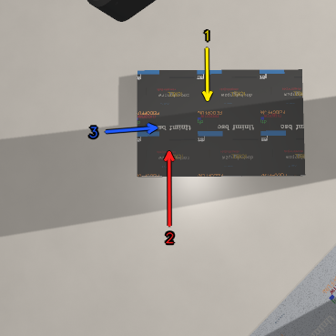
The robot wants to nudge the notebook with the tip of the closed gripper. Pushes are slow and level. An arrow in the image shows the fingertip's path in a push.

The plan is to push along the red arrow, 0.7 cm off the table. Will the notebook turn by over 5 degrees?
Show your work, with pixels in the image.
The push goes from (169, 225) to (169, 152).
In the image, it goes mostly up.
The center of mass is at (219, 123).
The push's line passes left of the center of mass.
Pushing up, left of the center of mass, turns it clockwise.
Answer: Yes
